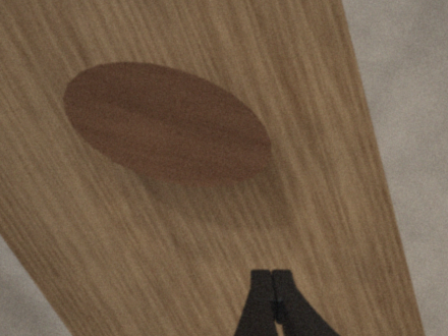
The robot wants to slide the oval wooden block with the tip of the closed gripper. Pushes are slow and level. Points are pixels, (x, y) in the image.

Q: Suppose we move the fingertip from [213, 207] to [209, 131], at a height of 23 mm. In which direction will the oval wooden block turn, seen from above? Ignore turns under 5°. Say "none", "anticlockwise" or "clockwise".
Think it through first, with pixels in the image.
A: In the image, it goes mostly up.
The center of mass is at [175, 128].
The push's line passes right of the center of mass.
Pushing up, right of the center of mass, turns it counterclockwise.
Answer: anticlockwise
